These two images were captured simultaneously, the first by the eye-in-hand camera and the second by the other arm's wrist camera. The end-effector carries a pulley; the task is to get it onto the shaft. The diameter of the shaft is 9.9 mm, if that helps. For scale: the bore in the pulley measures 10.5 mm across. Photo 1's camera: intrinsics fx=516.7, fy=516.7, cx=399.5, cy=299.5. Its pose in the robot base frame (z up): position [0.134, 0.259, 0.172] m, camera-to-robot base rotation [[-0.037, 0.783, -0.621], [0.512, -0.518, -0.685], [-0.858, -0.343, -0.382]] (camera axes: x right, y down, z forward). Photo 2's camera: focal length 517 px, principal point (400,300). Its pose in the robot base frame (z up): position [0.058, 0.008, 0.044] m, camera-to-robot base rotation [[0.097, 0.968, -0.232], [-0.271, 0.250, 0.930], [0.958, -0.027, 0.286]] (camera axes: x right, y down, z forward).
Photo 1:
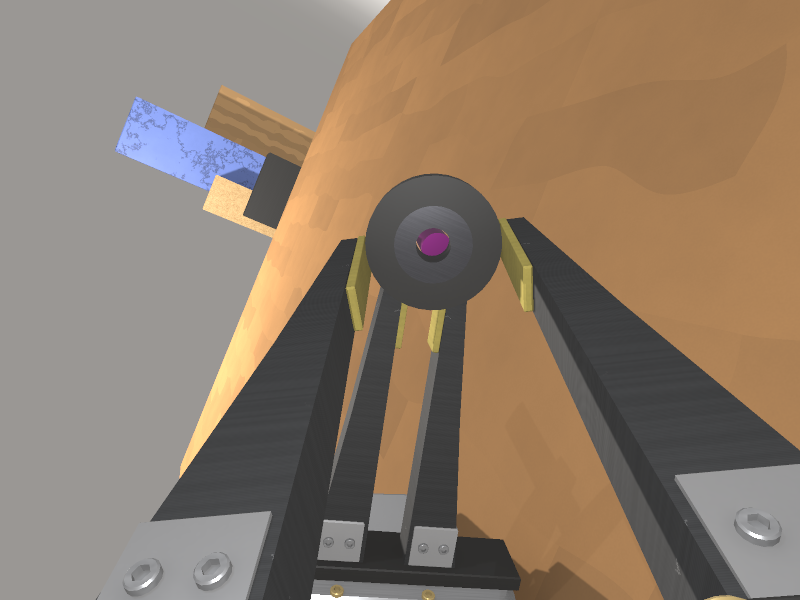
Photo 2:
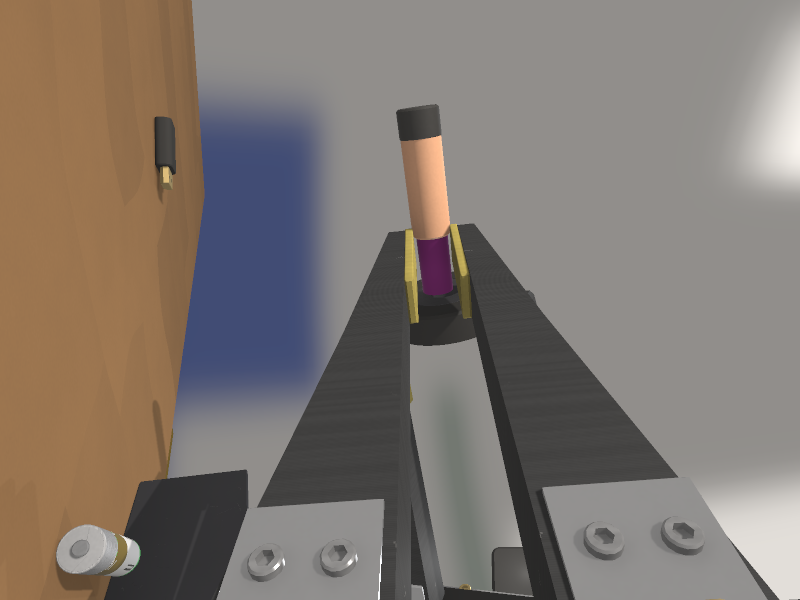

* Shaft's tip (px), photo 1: (437,248)
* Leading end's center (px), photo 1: (432,239)
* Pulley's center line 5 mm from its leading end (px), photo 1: (432,242)
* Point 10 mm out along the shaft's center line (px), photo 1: (441,254)
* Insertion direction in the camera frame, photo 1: [-0.07, -0.29, 0.95]
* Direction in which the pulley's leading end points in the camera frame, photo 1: [0.03, -0.30, 0.95]
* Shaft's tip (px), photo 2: (438,289)
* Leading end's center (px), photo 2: (445,291)
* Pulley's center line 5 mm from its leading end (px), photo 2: (448,305)
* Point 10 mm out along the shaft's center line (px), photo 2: (441,317)
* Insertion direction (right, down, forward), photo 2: [-0.13, -0.92, -0.37]
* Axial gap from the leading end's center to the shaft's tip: 2.1 mm
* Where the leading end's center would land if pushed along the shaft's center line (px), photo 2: (444,285)
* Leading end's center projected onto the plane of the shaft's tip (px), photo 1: (431,238)
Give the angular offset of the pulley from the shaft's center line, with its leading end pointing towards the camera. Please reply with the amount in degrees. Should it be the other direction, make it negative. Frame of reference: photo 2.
-1
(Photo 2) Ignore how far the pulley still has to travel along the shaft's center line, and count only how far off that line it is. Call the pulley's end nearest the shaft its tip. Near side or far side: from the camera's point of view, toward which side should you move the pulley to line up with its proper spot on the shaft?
Near side
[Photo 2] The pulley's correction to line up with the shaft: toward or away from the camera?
Toward
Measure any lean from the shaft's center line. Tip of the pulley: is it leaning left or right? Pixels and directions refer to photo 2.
Left.
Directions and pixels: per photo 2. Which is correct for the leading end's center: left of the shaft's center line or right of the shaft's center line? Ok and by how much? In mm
2.3 mm right
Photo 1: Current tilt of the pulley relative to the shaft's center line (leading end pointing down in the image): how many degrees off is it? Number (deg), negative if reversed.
-1
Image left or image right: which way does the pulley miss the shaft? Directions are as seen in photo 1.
Image left
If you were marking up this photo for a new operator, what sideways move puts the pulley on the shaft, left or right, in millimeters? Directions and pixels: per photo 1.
Right, 1.8 mm
